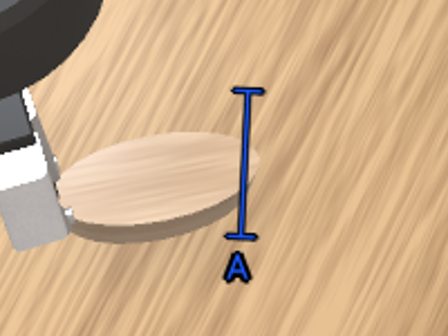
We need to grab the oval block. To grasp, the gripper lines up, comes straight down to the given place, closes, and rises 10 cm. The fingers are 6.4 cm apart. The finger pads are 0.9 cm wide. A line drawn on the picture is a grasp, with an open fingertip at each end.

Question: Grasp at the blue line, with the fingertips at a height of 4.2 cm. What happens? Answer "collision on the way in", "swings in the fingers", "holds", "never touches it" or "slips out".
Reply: never touches it
